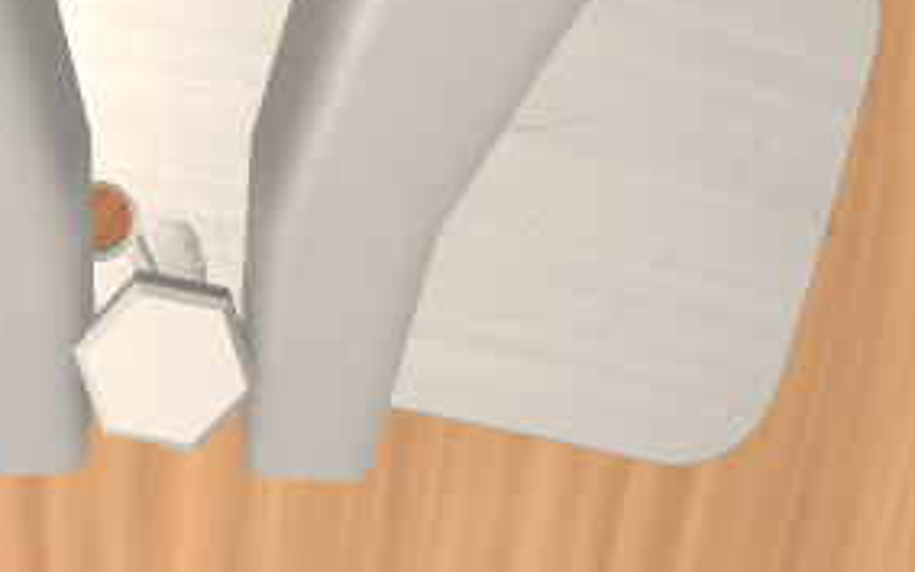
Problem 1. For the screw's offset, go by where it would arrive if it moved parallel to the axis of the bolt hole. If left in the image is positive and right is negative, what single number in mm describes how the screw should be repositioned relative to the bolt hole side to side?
+7 mm
